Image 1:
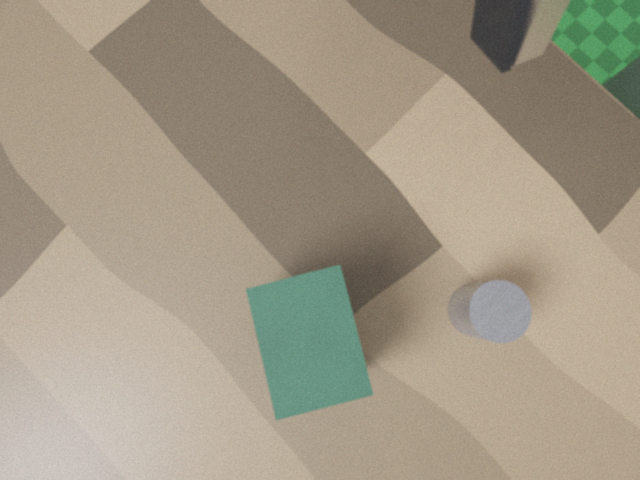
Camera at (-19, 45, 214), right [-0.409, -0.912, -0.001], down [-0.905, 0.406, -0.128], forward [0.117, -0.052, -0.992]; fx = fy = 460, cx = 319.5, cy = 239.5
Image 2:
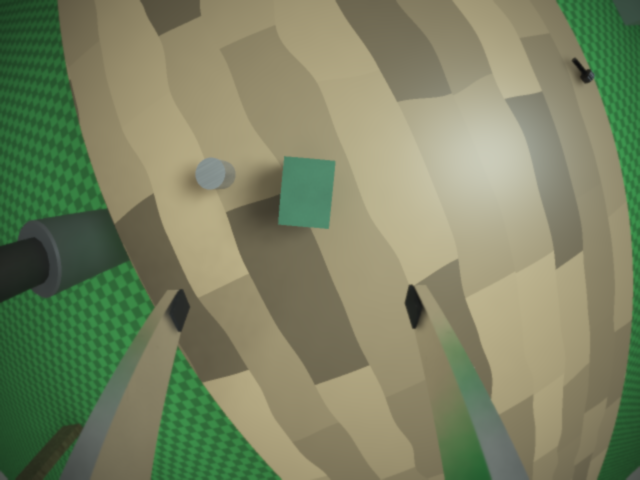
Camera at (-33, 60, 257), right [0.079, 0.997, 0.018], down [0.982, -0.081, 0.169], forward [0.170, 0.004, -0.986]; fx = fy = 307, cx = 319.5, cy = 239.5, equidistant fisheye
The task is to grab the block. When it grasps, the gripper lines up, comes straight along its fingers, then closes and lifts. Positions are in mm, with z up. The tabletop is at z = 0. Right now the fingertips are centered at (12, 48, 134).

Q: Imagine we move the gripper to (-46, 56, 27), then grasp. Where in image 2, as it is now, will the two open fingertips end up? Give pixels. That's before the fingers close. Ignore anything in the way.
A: (242, 173) and (372, 170)

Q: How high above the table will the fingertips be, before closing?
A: 27 mm

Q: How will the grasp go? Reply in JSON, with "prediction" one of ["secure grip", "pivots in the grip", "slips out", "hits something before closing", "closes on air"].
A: {"prediction": "secure grip"}

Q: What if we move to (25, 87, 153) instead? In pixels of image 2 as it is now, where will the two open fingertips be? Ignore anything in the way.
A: (267, 340) and (500, 323)

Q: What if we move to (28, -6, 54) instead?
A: (168, 283) and (297, 283)
